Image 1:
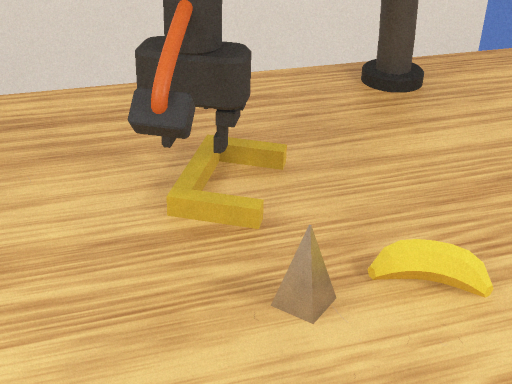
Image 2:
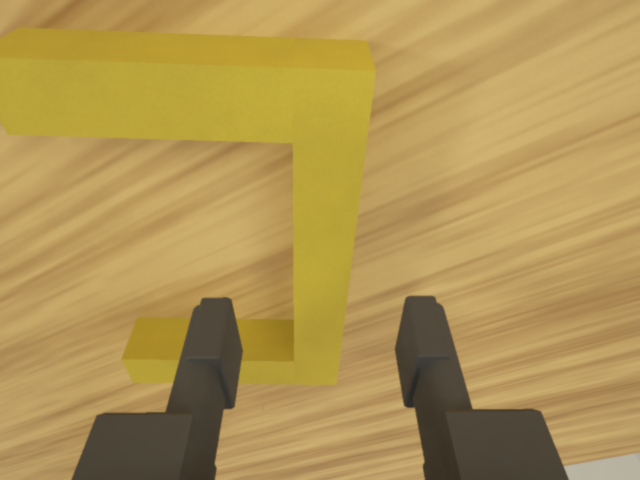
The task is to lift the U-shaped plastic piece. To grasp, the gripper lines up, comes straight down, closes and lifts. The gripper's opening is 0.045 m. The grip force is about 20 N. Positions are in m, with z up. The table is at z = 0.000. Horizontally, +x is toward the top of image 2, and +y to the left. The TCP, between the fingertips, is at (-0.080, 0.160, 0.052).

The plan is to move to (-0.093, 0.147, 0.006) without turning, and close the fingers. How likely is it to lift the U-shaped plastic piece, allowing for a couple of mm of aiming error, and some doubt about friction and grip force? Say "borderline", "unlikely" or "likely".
borderline

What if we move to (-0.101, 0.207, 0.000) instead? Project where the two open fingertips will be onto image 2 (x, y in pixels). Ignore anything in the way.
(144, 252) and (256, 252)

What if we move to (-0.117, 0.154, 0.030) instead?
(273, 338) and (392, 336)
